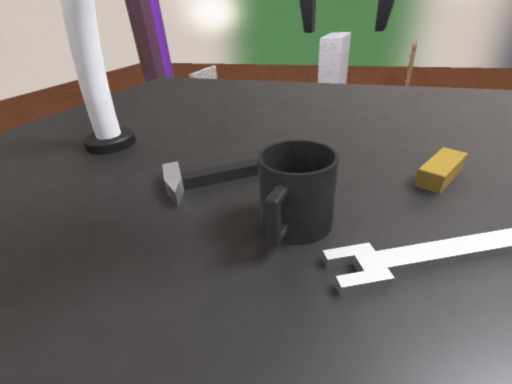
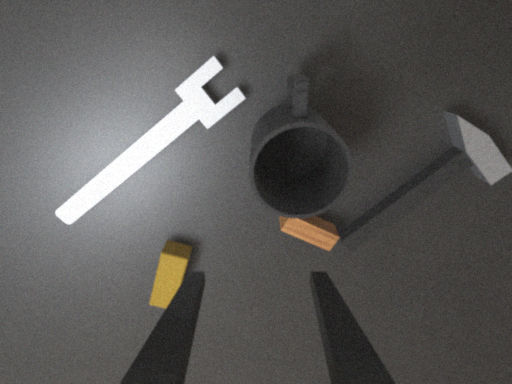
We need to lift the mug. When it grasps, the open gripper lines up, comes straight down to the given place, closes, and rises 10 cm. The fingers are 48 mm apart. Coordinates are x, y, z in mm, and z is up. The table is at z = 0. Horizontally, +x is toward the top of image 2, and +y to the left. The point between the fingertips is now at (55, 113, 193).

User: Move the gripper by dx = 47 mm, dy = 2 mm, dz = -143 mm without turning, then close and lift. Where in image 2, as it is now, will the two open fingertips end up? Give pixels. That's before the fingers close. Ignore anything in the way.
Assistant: (226, 111) and (284, 111)

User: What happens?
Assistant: A finger hits the mug on the way in.
